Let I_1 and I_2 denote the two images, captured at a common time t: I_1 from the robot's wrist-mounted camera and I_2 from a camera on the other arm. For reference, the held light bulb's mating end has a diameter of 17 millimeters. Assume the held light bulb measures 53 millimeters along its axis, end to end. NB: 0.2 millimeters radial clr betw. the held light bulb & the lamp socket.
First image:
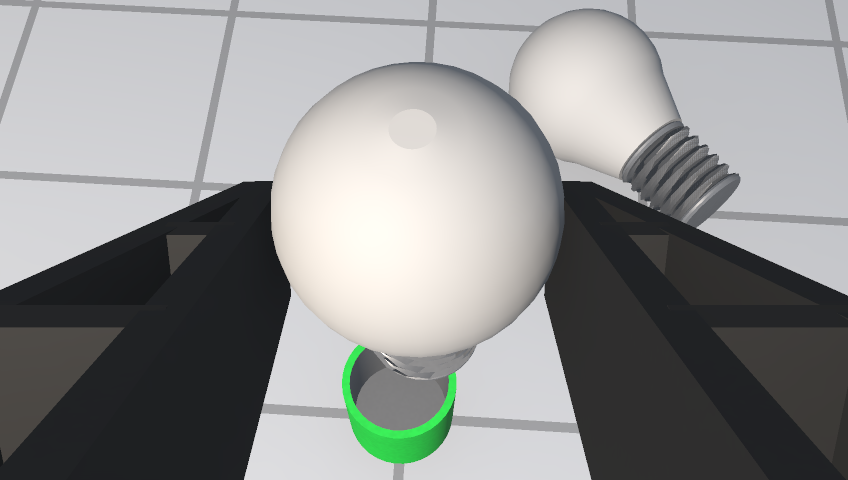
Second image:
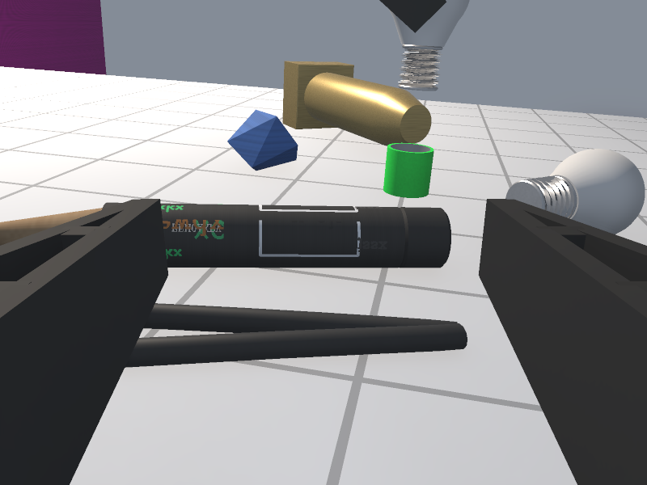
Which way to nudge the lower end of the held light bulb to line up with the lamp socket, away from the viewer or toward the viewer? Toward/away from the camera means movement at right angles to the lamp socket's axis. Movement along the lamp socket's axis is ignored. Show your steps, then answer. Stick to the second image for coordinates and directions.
The second image: lower end at (417, 88), lamp socket at (410, 147)
The first image: lower end at (424, 329), lamp socket at (399, 381)
Let g be the gap along the axis, d the offset away from the second image's camera, and s the offset to the right in the second image
s ≈ 0.2 mm
In the second image it looks 24.0 mm out along the axis: 0.98 g + 0.2 d = 24.0
In the first image it looks 4.3 mm across the axis (right is positive): -0.99 d + 0.1 s = 4.3
Solving: g = 25.4 mm, d = -4.3 mm
Answer: Away

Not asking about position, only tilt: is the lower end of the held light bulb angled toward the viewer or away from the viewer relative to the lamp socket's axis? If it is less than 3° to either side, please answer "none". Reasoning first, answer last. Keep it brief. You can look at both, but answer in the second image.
If it were straight, the held light bulb would be seen about 84° from end-on
It's seen about 86° from end-on
Its upper end leans 86 - 84 = 2° away from the viewer, so its lower end points toward the viewer
Answer: none
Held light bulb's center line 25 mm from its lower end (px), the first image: (420, 256)
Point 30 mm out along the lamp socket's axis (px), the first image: (395, 318)
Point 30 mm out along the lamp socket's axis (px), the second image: (418, 76)
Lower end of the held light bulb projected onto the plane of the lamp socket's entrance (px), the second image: (410, 149)
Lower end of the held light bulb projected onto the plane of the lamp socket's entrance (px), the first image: (423, 381)
